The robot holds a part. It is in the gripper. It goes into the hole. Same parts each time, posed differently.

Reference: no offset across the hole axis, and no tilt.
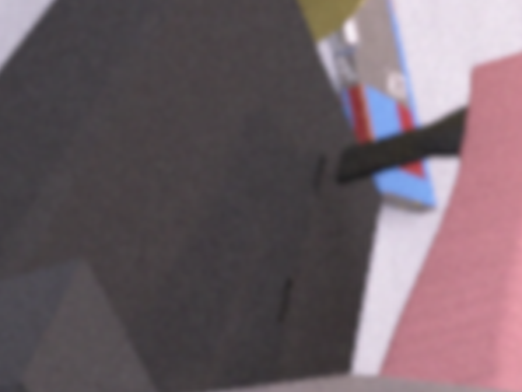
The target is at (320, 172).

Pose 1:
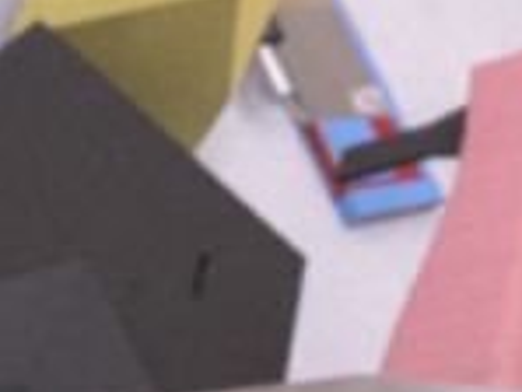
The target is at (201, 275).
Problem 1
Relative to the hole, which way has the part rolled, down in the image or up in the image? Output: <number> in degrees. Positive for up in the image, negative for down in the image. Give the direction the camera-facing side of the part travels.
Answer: 5
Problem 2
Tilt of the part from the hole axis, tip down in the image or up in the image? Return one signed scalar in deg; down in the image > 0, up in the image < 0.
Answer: -17
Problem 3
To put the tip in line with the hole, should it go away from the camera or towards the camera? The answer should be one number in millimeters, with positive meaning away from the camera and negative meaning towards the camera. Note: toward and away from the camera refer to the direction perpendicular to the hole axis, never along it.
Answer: 0.1
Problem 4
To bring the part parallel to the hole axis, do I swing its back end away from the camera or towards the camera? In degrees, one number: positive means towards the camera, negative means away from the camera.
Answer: 9
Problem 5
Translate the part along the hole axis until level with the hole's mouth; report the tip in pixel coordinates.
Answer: (194, 265)

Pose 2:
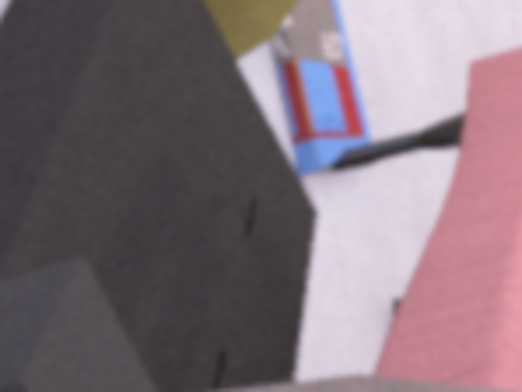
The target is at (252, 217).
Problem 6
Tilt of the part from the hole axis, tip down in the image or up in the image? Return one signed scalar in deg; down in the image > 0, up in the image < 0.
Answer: -2
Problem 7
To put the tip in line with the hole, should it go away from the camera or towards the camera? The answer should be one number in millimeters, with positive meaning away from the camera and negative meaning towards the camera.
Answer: -1.8
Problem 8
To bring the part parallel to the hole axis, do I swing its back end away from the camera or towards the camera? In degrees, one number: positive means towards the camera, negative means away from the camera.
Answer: -3
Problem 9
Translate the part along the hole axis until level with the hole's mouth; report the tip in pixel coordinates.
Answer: (250, 186)

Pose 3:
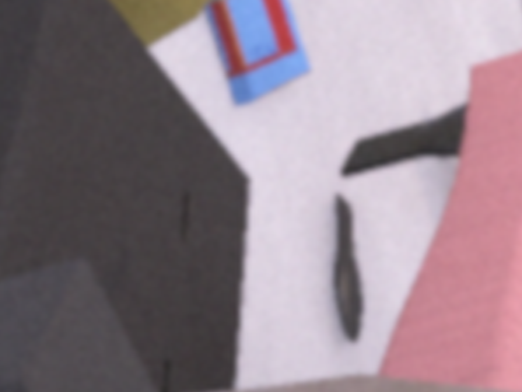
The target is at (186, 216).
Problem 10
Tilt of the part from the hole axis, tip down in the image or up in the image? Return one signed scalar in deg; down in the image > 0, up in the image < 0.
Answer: -2
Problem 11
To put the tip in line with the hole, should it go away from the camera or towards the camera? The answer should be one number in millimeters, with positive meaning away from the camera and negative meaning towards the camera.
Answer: 5.1
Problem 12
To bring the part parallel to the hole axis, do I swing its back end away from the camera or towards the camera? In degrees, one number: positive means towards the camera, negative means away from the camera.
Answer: -12
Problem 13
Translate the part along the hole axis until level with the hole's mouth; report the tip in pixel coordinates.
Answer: (168, 215)

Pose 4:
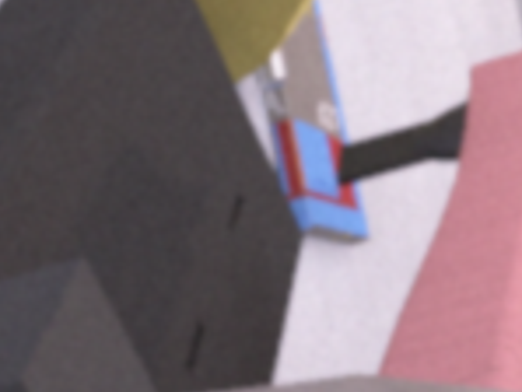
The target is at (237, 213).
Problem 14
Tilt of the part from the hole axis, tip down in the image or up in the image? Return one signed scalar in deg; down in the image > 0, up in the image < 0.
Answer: -1
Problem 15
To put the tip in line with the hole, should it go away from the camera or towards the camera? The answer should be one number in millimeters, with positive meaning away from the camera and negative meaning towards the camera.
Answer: 1.4
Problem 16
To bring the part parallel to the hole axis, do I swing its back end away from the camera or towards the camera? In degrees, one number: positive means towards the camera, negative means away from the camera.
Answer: -2
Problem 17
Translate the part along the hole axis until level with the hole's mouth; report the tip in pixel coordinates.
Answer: (229, 200)

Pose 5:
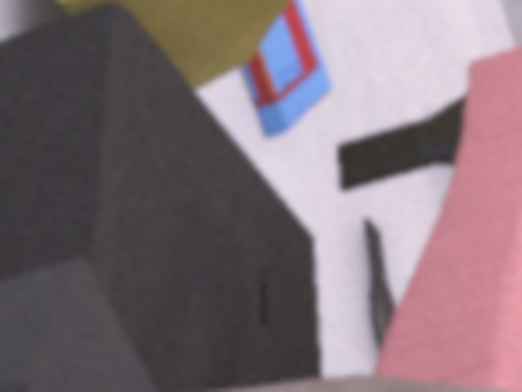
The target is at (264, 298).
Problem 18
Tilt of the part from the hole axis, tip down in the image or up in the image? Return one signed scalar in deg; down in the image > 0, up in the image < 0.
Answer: -2
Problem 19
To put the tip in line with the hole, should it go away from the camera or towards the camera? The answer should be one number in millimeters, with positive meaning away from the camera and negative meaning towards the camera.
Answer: -4.8
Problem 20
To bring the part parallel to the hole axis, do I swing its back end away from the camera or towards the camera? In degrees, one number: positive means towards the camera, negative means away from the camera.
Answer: 3
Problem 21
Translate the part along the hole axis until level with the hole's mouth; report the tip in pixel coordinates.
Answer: (251, 198)
